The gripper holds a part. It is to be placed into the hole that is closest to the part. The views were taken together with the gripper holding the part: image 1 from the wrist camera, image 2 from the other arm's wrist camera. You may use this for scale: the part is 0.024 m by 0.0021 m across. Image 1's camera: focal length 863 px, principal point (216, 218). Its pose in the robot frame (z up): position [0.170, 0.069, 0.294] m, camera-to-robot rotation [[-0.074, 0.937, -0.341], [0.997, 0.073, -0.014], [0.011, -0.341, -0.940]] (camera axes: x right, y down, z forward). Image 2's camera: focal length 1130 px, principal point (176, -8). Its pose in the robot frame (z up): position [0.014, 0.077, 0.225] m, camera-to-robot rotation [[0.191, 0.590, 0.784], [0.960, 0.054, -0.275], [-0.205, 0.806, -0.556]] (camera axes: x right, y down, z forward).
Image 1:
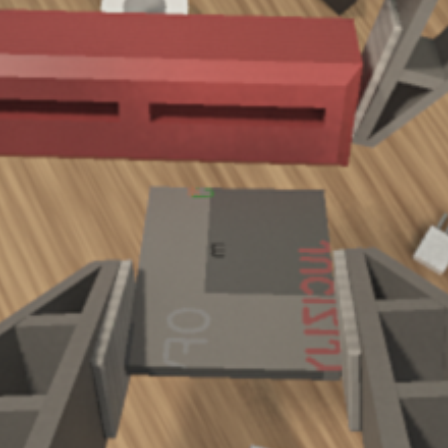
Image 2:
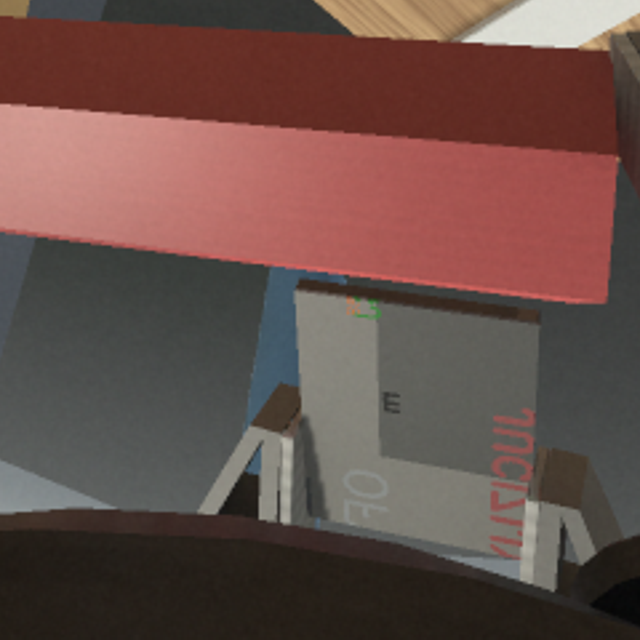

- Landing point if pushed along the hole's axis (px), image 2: (413, 209)
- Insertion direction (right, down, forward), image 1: [0.03, -0.64, 0.77]
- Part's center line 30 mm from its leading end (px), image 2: (415, 518)
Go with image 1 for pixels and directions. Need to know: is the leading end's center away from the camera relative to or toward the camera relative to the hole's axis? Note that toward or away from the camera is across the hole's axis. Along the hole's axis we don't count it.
Away
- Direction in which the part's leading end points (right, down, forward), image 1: [0.03, -0.64, 0.77]
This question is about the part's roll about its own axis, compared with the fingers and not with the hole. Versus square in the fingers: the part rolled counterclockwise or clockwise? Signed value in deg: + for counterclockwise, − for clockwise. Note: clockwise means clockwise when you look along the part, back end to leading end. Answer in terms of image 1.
-5
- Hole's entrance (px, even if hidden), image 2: (402, 244)
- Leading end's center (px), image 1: (236, 193)
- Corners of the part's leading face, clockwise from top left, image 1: (150, 185), (324, 188), (323, 200), (150, 197)
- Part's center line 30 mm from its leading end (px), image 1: (233, 359)
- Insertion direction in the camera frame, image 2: [-0.09, -0.91, -0.39]
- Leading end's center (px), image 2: (414, 299)
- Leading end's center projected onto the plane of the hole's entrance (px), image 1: (237, 148)
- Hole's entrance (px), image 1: (236, 115)
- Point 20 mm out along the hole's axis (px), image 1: (234, 202)
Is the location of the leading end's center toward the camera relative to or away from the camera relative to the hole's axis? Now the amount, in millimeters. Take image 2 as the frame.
Away, 5.7 mm
